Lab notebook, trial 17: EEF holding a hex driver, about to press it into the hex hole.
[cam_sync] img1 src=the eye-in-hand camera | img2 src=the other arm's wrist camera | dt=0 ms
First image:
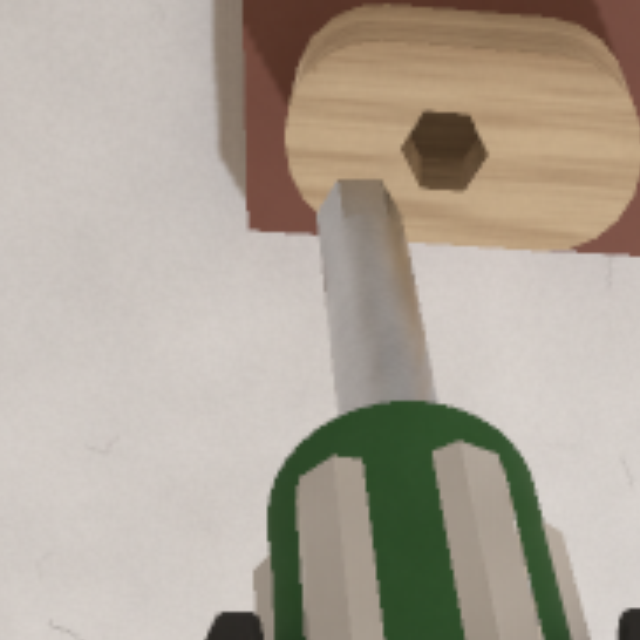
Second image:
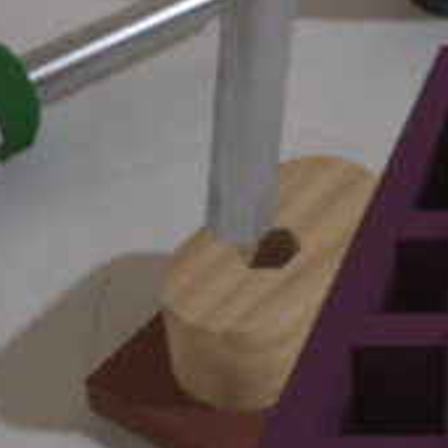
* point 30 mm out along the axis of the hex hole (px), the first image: (447, 246)
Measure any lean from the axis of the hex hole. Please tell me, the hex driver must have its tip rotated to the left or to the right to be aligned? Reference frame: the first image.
To the right.
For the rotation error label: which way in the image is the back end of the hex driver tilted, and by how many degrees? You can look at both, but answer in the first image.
Right, 6.0°
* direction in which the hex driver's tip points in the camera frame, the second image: [-0.15, 0.81, 0.57]
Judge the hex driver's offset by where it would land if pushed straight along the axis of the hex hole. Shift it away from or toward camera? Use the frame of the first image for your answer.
Toward
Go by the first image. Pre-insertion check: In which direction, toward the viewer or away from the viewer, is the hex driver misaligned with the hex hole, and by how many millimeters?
Away from the viewer, 3 mm
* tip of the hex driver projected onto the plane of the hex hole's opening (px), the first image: (362, 173)
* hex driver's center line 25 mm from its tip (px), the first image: (376, 329)
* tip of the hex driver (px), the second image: (238, 227)
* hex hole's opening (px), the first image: (444, 151)
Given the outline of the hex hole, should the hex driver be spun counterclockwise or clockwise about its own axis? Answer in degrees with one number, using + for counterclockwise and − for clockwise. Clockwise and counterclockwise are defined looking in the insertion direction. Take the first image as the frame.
-0.5
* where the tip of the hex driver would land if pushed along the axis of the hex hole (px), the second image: (245, 293)
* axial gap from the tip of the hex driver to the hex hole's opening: 13 mm
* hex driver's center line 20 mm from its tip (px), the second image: (248, 116)
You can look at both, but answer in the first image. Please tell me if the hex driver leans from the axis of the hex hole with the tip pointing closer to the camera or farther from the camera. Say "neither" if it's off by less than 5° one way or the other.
closer
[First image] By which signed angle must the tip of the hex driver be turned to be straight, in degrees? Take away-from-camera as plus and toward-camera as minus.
+6.4°
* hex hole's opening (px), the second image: (268, 247)
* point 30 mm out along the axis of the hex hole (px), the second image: (252, 91)
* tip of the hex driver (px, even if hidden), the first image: (358, 212)
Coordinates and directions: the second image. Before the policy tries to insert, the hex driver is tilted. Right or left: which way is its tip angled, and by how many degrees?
Left, 8.8 degrees
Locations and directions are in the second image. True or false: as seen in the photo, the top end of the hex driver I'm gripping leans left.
False
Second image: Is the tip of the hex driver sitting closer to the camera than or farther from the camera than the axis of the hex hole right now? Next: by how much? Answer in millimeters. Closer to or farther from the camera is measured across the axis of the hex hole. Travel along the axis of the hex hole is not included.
9 mm closer
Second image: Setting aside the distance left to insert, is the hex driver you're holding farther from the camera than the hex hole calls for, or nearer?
Nearer
